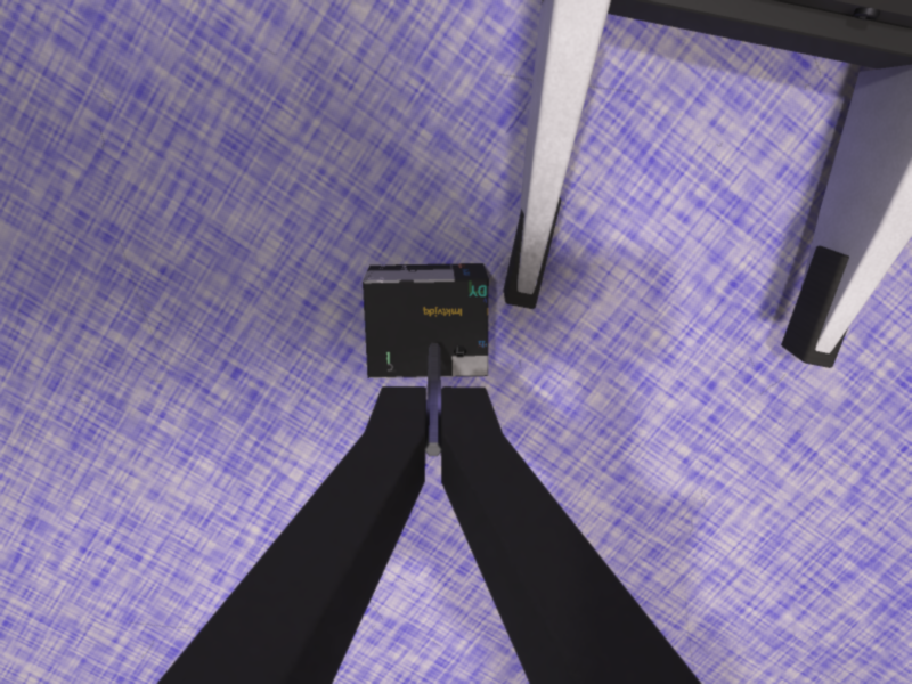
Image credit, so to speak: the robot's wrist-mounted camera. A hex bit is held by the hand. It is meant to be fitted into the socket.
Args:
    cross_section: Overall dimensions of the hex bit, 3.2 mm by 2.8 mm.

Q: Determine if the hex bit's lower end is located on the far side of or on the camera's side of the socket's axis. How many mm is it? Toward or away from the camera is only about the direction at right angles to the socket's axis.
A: camera's side, 3.8 mm
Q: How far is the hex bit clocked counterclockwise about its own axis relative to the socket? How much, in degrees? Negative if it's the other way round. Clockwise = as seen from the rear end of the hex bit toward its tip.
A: -2
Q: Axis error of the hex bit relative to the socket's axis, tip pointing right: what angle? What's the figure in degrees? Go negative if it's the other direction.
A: 0
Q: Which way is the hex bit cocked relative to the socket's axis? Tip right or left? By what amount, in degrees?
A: 0 deg
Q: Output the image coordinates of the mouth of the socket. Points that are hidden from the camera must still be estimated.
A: (460,351)
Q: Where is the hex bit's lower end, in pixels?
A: (434,347)
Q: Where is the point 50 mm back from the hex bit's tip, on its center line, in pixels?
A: (433,422)
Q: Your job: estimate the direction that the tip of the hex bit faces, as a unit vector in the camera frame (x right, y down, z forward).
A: [-0.01, -0.30, 0.95]
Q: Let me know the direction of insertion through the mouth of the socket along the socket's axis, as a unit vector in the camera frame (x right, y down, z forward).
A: [-0.02, -0.30, 0.95]
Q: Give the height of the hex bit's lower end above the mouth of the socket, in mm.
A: 6.8 mm
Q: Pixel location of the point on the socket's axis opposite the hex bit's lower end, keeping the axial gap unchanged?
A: (461,359)
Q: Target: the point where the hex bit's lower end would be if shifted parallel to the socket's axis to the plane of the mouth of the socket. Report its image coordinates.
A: (434,340)
